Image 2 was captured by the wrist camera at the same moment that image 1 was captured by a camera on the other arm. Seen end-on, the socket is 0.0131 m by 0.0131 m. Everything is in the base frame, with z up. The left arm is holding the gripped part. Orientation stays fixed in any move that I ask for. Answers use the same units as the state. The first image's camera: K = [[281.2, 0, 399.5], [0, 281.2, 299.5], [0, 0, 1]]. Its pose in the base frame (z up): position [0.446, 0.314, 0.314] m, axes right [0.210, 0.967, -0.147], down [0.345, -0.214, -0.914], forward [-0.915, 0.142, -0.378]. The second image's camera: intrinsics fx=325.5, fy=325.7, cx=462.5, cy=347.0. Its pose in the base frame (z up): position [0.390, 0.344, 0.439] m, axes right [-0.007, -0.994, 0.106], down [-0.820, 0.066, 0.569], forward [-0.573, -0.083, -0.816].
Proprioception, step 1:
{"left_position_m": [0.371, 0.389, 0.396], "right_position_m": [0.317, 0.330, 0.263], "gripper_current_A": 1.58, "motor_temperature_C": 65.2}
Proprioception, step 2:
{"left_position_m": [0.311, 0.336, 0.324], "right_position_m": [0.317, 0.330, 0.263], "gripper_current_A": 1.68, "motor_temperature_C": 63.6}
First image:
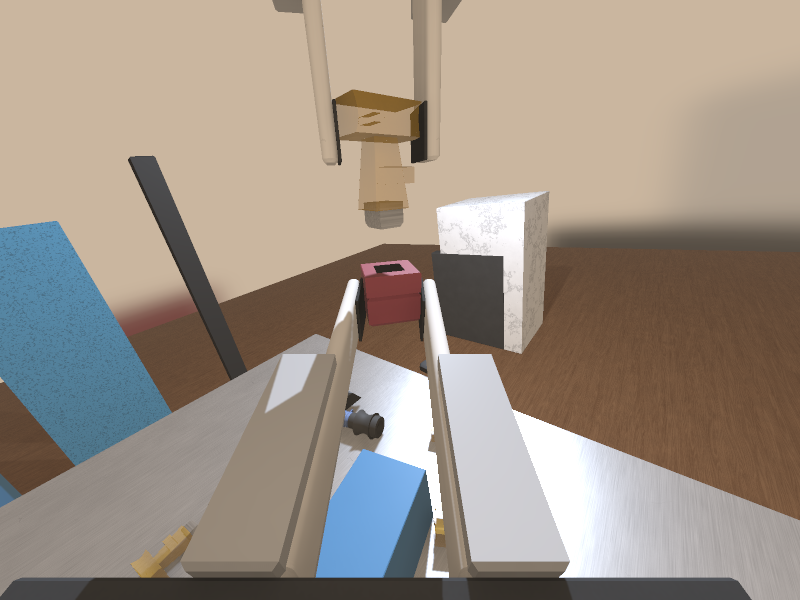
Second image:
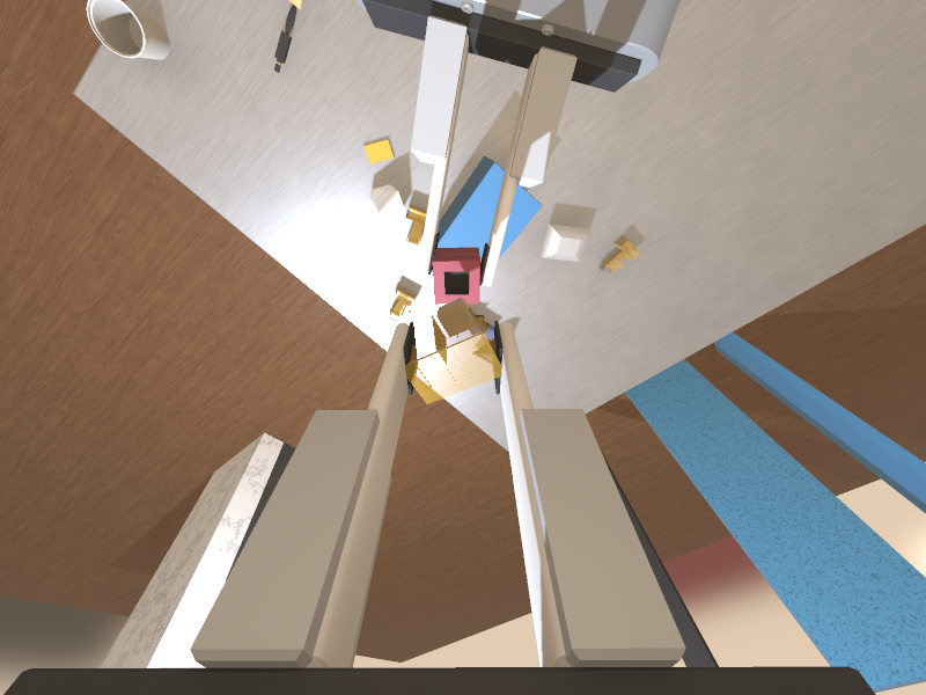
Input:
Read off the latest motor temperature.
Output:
63.6 C
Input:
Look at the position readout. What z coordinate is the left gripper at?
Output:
0.324 m
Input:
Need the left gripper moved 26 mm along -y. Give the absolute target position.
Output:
[0.311, 0.310, 0.324]
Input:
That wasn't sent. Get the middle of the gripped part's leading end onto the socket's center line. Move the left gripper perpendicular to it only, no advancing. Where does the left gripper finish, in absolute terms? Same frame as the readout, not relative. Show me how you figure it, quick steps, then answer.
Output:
Now at [0.311, 0.336, 0.324]
Move by [0.007, 0.000, 0.000]
x: 0.311 + 0.007 = 0.318
y: 0.336 + 0.000 = 0.336
z: 0.324 + 0.000 = 0.324
So: [0.318, 0.336, 0.324]
